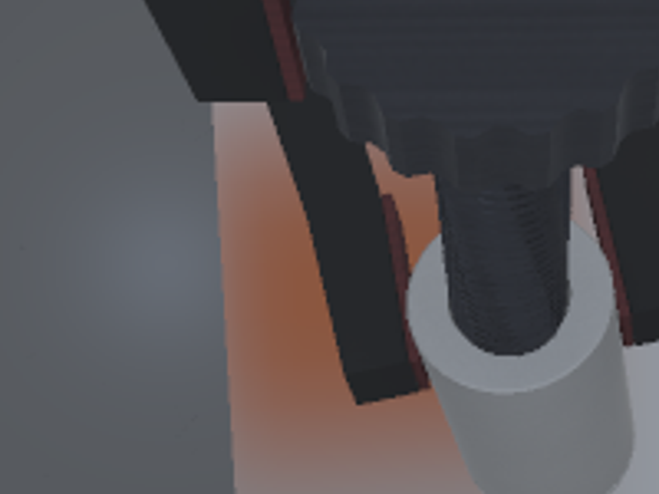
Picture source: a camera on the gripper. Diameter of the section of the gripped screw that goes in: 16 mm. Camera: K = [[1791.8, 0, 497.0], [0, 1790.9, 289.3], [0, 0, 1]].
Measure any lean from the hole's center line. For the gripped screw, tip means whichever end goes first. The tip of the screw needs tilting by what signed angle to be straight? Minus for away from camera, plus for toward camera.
+4°
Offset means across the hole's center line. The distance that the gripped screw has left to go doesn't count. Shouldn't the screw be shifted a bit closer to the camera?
No
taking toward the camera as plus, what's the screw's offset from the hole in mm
+2 mm
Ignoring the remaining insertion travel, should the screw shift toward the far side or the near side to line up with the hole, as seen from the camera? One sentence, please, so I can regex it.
It should shift toward the far side.
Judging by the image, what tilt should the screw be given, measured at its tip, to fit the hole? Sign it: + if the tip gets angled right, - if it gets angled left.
5°
